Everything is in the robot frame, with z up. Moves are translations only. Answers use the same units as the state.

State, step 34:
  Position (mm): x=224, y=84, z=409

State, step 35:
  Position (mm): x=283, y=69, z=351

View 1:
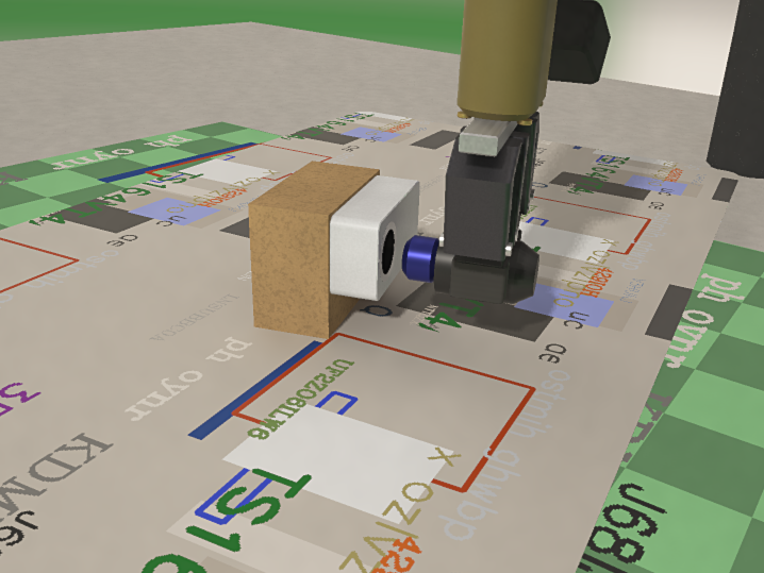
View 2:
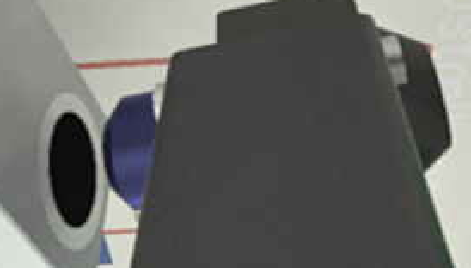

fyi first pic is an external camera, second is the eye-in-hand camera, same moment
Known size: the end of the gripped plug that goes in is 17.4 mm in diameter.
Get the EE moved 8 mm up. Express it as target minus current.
x=0, y=0, z=8

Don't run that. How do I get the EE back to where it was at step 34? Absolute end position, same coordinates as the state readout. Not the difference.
x=224, y=84, z=409
